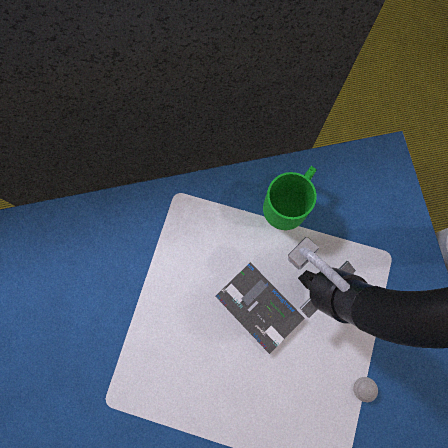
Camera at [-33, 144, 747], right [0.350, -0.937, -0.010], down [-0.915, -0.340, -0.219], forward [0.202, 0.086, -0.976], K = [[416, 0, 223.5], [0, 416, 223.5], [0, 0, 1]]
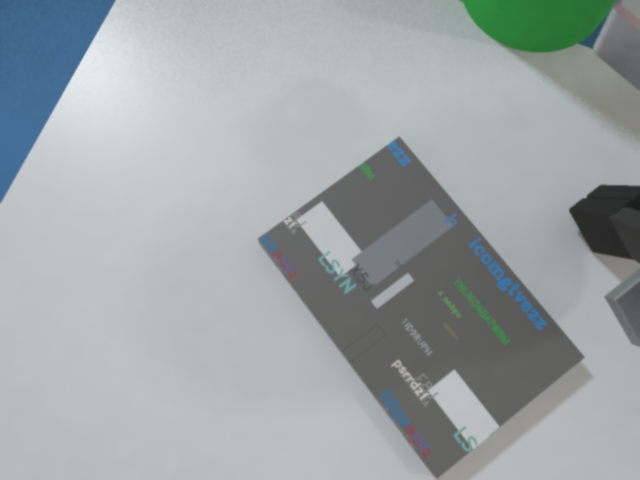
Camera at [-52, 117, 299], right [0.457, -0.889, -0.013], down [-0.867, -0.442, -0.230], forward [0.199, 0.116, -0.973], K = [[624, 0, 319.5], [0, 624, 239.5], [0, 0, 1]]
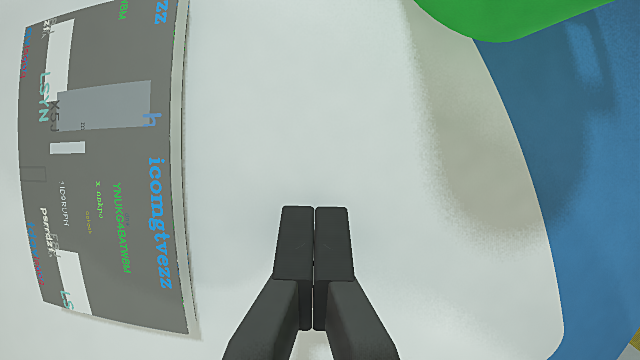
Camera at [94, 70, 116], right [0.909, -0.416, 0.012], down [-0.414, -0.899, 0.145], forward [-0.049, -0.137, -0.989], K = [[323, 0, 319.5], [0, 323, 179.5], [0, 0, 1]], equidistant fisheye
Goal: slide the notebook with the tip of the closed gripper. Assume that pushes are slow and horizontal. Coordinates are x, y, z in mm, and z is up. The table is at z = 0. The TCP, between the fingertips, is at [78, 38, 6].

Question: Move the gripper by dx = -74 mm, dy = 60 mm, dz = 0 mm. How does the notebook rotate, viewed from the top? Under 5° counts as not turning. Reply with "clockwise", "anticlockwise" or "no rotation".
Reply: no rotation

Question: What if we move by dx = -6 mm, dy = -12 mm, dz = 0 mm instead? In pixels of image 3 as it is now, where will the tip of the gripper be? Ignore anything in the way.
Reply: [313, 270]
